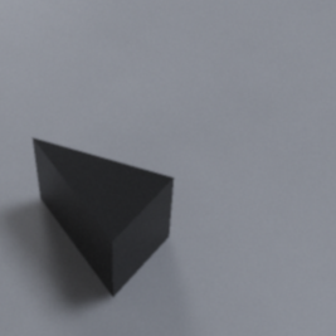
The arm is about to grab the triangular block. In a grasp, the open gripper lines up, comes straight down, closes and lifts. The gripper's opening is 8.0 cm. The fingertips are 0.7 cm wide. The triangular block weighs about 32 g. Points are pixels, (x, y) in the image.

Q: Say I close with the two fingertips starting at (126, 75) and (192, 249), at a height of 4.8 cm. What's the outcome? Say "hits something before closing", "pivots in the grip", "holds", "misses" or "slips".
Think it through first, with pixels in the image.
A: Way in: clear.
Between the pads: nothing. They close 1.0 cm short of it.
Answer: misses
